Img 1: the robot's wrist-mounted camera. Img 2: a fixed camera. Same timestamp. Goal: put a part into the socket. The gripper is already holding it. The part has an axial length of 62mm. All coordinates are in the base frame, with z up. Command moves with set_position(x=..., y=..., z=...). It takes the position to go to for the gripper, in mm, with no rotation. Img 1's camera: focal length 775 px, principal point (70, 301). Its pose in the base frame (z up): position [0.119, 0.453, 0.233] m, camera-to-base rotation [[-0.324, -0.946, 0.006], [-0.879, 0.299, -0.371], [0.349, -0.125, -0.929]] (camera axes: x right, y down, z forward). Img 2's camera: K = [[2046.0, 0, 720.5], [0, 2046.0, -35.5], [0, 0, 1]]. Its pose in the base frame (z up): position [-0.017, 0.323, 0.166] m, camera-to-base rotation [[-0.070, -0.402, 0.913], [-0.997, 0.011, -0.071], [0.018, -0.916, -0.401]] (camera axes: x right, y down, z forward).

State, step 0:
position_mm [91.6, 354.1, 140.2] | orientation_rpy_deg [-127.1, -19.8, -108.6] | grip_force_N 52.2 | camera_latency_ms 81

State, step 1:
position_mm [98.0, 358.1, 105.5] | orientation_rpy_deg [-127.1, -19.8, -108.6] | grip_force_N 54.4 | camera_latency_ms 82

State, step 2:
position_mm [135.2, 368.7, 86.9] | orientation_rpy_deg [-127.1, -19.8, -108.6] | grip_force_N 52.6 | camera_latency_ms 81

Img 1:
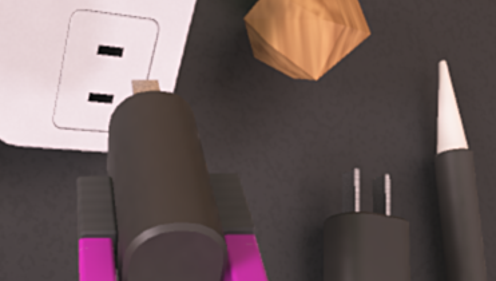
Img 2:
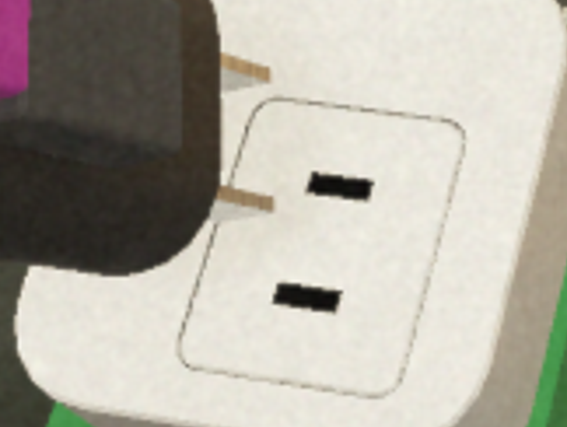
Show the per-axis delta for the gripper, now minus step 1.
[37.2, 10.6, -18.6]
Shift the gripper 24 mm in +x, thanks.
set_position(x=159.2, y=368.7, z=86.9)
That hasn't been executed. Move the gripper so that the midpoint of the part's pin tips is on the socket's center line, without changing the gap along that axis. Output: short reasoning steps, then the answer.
Now at [135.2, 368.7, 86.9]
Move by [0.0, 0.3, -0.1]
x: 135.2 + 0.0 = 135.2
y: 368.7 + 0.3 = 369.0
z: 86.9 - 0.1 = 86.8
So: set_position(x=135.2, y=369.0, z=86.8)
